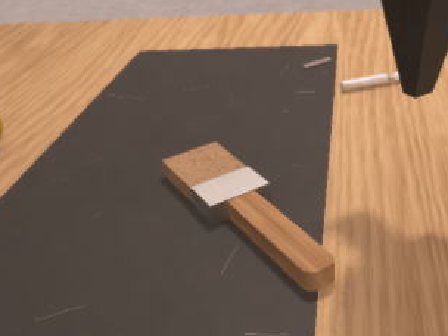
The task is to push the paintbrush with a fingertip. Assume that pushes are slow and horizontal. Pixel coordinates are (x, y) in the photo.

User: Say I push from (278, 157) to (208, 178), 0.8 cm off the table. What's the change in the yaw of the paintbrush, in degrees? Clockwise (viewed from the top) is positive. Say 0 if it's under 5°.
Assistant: -19
